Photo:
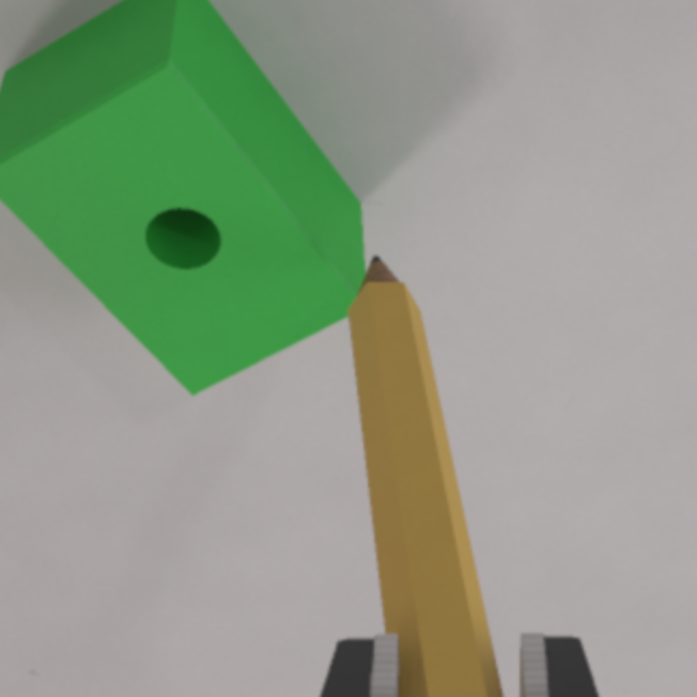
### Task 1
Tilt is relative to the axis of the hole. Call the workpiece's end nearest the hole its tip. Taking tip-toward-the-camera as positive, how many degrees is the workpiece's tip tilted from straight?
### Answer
-11 degrees
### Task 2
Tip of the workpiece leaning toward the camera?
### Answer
No
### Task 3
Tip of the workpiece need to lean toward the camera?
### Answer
Yes
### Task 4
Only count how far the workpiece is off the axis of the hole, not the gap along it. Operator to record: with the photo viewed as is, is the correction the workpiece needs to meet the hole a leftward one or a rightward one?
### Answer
Leftward
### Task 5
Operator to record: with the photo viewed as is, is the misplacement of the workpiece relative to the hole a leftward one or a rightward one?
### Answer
Rightward
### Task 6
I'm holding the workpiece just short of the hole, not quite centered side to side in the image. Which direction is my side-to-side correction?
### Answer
Leftward.
